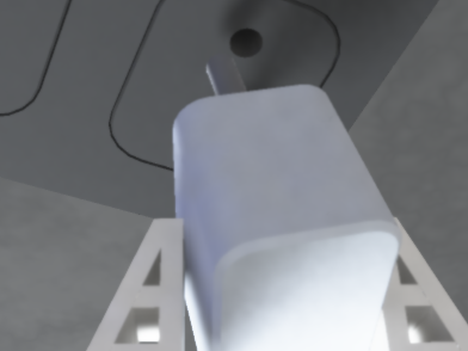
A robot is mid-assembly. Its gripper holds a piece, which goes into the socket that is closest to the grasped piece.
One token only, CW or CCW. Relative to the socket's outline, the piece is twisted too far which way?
CCW
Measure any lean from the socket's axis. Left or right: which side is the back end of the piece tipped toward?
Right
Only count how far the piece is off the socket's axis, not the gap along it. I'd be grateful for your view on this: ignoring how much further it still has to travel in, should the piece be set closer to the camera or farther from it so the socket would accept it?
closer
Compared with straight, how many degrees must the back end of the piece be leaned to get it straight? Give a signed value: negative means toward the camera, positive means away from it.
-4°
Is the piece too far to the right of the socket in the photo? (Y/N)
N
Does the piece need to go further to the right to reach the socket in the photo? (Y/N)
Y
